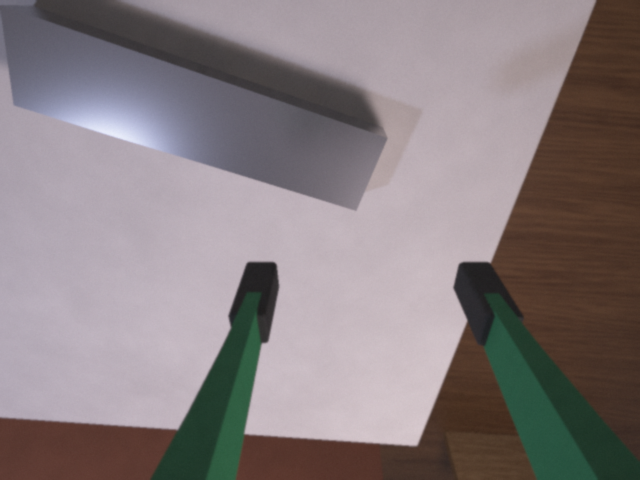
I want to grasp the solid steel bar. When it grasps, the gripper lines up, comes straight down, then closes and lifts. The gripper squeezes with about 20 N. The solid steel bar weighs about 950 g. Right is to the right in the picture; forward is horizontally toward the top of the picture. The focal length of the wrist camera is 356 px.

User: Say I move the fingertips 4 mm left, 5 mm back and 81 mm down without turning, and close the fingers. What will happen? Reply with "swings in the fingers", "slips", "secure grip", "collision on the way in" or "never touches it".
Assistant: collision on the way in

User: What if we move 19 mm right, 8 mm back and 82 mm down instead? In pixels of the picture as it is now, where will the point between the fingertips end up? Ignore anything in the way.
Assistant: [390, 189]

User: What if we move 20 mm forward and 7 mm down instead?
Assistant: [368, 208]
